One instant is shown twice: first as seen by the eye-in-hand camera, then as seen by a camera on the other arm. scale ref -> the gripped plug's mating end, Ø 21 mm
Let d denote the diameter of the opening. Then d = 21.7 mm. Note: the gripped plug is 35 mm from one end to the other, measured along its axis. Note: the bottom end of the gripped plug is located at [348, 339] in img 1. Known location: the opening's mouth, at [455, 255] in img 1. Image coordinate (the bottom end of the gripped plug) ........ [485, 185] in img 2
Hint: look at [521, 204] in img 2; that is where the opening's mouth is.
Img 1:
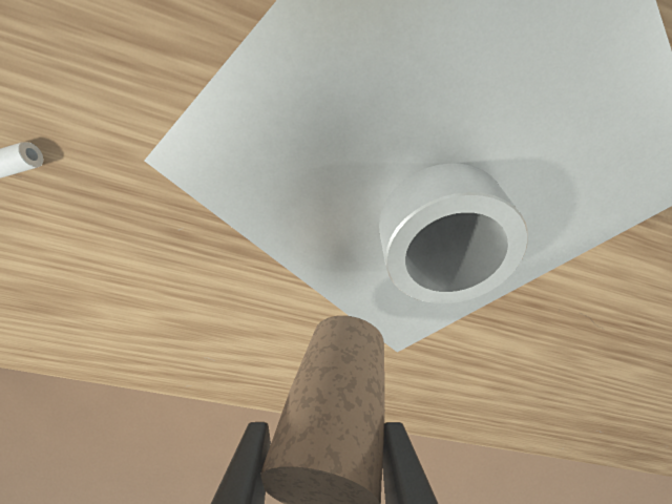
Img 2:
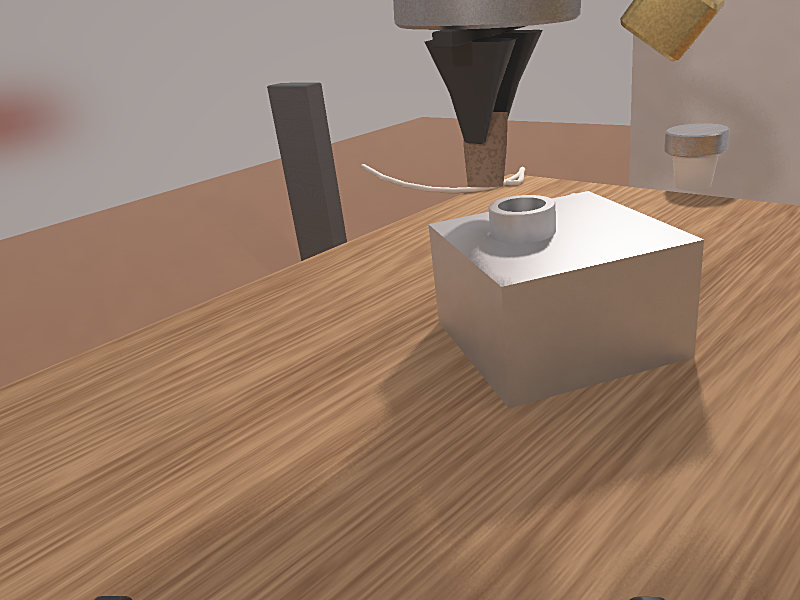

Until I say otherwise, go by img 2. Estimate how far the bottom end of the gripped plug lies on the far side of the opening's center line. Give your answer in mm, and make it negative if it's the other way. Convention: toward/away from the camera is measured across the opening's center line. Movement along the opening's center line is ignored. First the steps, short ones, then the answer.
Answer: Img 2: tip at [485, 185], opening at [521, 204]
Img 1: tip at [348, 339], opening at [455, 255]
Let g be the gap along the axis, d the offset away from img 2's camera, and s the offset to the right in img 2
s ≈ -16.6 mm
In img 2 it looks 10.4 mm out along the axis: 0.96 g + 0.3 d + 0.01 s = 10.4
In img 1 it looks -31.8 mm across the axis (right is positive): -0.99 d + 0.16 s = -31.8
Solving: g = 1.8 mm, d = 29.4 mm
Final answer: 29.4
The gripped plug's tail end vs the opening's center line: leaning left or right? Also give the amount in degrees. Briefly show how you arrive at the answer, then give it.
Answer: Tip at [485, 185]
20 mm back along its center line: [485, 144]
If it were straight, that would be at [482, 146]
The difference has a component of 2.2 px right
At about 2.06 px/mm, that's 2.2 / 2.06 = 1.1 mm
Its tail end leans asin(1.1 / 20) = 3° that way, so its tip points left
Final answer: 3° right
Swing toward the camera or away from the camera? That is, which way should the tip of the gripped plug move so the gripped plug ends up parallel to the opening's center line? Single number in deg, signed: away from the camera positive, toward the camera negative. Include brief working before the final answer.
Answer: If it were straight, the gripped plug would be seen about 75° from end-on
It's seen about 85° from end-on
Its tail end leans 85 - 75 = 10° away from the camera, so its tip points toward the camera
Final answer: 10
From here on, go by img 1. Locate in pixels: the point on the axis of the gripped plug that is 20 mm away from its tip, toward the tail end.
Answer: [334, 415]
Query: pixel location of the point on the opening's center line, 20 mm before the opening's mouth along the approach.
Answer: [486, 327]
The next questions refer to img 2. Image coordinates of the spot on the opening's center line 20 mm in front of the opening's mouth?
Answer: [519, 161]
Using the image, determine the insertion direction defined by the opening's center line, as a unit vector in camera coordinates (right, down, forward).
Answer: [0.12, 0.90, 0.42]
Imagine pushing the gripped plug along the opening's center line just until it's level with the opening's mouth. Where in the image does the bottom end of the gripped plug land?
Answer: [485, 189]
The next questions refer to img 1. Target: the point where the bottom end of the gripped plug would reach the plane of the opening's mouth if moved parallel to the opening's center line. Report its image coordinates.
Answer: [348, 333]
